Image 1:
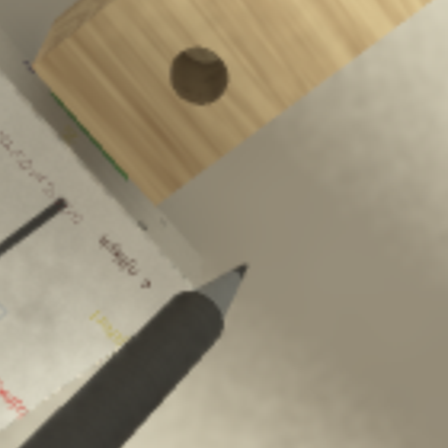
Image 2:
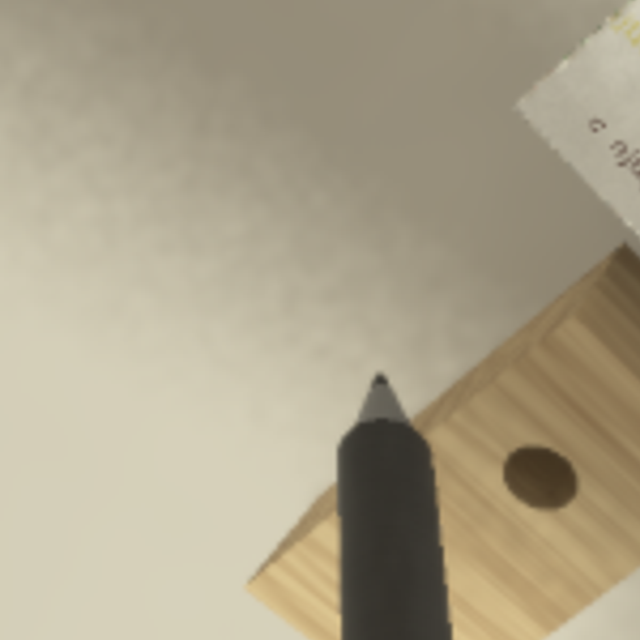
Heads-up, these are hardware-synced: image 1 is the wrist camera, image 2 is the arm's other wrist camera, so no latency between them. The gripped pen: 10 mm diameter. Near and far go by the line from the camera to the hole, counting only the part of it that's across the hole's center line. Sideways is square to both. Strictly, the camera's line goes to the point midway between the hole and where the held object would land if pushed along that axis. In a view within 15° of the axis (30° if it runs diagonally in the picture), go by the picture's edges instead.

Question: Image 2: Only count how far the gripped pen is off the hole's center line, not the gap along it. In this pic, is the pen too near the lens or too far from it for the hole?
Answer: Too near

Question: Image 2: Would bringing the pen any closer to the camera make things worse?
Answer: Yes

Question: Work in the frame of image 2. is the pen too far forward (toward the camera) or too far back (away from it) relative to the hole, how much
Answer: too far forward, 14.4 mm

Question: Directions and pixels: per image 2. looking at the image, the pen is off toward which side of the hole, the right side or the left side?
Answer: the left side

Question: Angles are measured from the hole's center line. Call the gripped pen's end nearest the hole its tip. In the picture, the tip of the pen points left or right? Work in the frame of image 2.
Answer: left
